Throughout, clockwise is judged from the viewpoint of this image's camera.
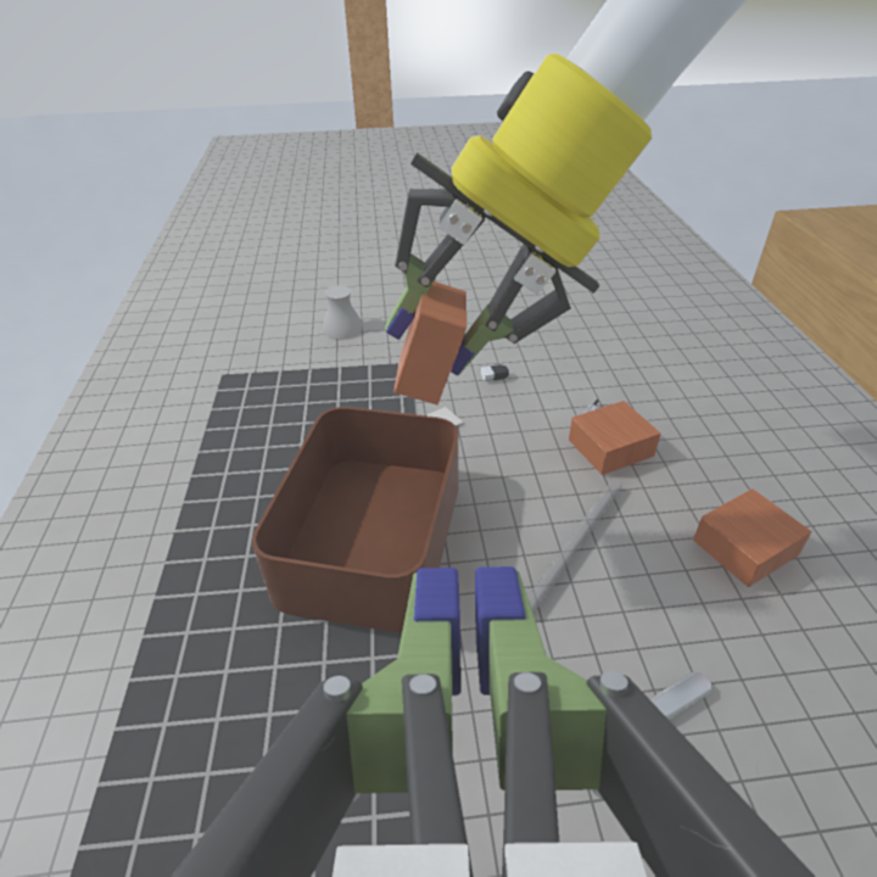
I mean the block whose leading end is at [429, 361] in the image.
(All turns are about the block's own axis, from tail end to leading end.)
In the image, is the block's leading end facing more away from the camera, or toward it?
Toward

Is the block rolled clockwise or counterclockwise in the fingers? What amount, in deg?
Counterclockwise, 16°
